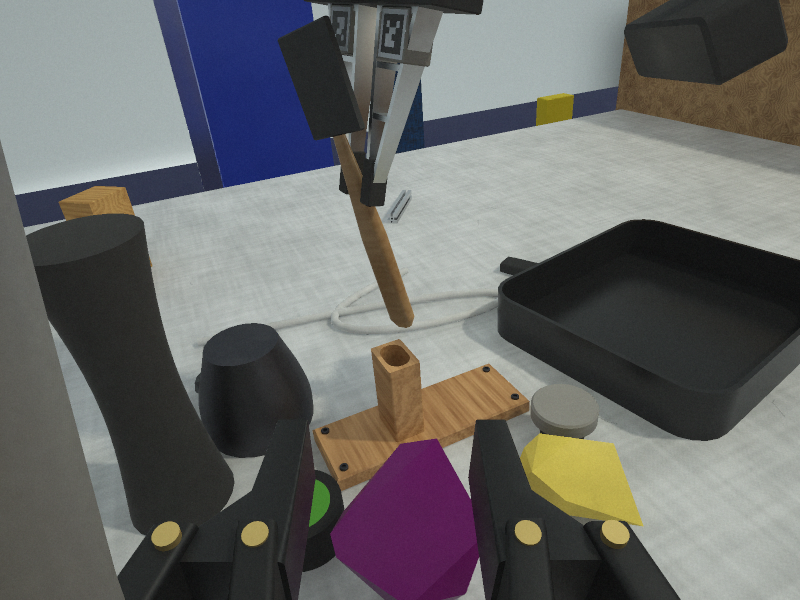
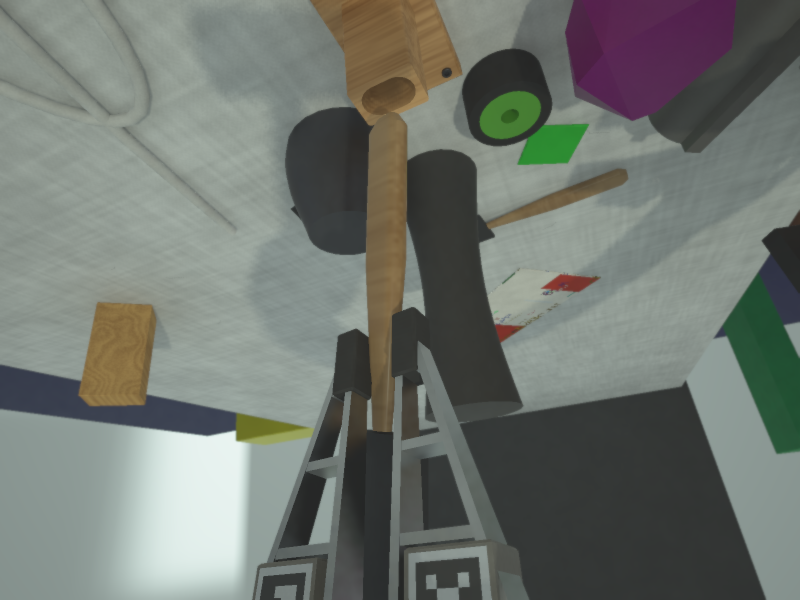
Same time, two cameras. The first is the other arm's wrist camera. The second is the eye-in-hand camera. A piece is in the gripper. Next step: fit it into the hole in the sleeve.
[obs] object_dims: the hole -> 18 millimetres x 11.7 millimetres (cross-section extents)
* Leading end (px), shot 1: [404, 324]
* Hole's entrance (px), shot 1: [394, 355]
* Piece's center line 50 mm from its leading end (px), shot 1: [370, 224]
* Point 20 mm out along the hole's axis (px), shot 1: [391, 319]
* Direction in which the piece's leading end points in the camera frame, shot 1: [0.30, 0.87, 0.39]
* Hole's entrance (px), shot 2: [388, 96]
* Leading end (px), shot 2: [388, 119]
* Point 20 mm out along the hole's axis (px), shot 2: [394, 144]
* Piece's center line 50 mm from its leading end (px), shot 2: [385, 284]
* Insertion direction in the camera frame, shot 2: [-0.10, -0.90, 0.42]
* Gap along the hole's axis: 15.9 mm
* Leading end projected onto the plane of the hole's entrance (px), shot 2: [384, 81]
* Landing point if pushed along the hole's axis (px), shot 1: [407, 352]
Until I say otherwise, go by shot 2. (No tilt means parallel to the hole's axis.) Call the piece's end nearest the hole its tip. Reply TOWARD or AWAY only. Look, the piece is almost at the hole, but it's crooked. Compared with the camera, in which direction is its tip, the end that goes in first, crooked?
TOWARD
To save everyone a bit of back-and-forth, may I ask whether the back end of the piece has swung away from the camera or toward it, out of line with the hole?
Away
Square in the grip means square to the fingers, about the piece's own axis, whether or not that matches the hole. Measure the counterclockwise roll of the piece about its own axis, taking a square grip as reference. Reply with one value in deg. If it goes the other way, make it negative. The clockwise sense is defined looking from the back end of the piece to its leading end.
16
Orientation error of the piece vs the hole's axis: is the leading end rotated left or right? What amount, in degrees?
Right, 7 degrees
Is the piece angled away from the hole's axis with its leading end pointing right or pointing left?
Right
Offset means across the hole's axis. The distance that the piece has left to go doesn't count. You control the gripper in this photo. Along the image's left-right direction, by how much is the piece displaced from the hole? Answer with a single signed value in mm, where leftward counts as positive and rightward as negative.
+0.8 mm
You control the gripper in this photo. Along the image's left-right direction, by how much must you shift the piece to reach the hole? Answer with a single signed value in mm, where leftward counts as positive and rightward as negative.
-0.8 mm
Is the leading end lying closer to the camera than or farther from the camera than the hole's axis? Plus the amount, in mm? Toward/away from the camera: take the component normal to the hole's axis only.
Closer, 6.1 mm
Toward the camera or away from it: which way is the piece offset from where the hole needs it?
Toward
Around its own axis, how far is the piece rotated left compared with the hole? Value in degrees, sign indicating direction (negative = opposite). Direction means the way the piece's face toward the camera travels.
23
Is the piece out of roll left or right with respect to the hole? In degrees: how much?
Left, 23 degrees
